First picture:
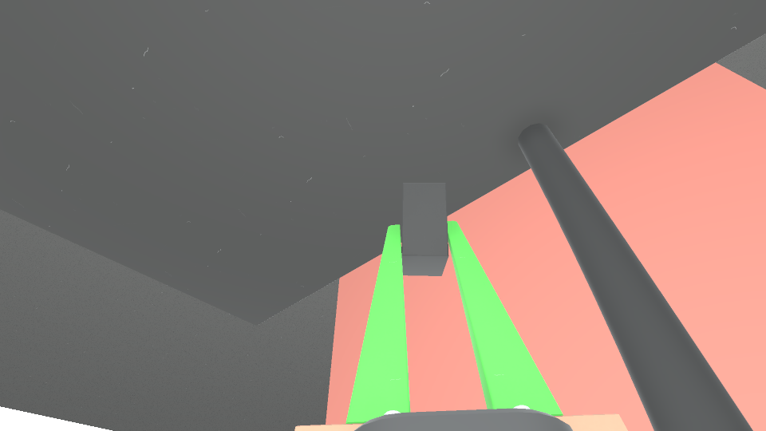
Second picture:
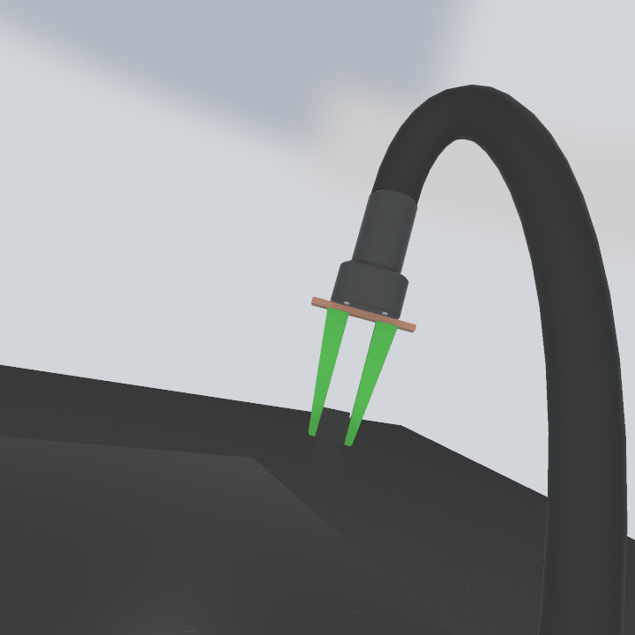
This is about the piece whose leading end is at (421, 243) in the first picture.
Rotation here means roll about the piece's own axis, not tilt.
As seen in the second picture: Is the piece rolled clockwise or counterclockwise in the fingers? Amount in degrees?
5° counterclockwise

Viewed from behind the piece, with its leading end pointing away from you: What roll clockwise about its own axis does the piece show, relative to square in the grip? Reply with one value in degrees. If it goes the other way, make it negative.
5

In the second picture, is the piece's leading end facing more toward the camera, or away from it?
Toward

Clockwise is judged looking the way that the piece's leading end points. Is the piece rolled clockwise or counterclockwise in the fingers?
Clockwise

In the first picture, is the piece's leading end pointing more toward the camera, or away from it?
Away
